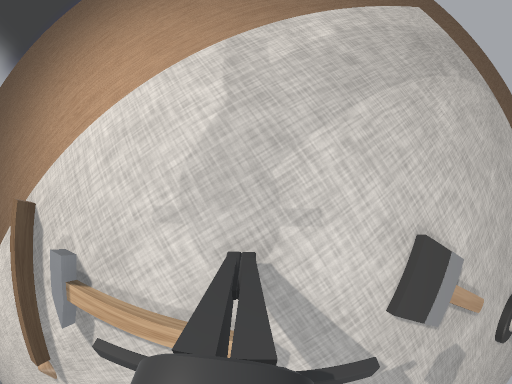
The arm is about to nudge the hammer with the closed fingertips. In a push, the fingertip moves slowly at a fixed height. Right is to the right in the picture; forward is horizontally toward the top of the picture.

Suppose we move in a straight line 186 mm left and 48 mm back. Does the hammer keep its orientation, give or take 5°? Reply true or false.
false
